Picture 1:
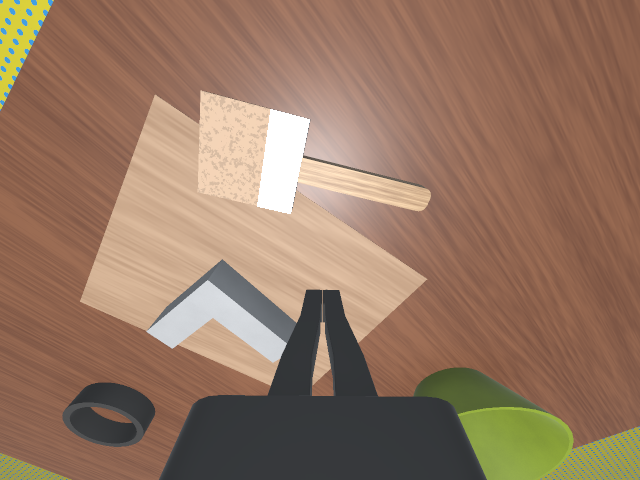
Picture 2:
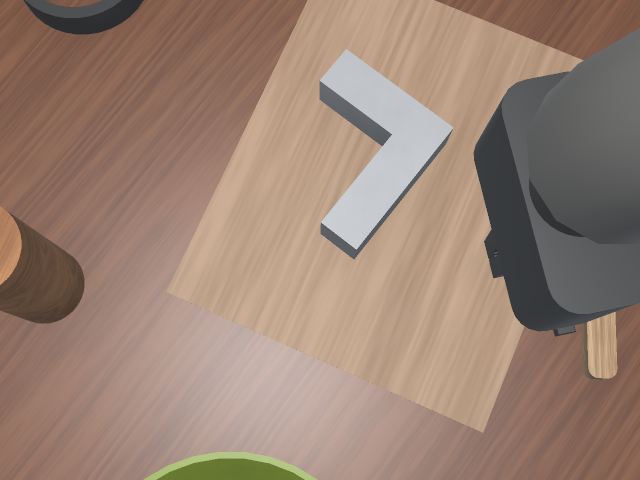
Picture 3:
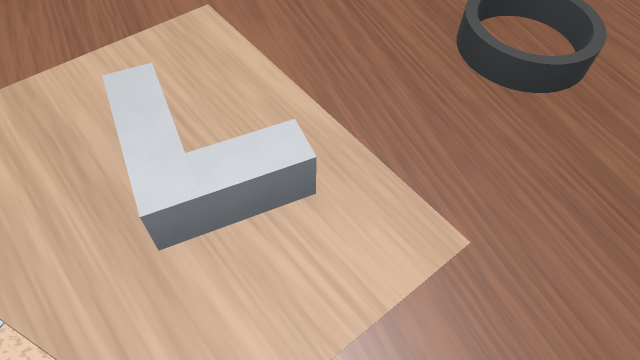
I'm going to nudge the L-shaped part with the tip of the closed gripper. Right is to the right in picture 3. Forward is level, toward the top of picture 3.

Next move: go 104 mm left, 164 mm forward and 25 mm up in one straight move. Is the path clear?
Yes
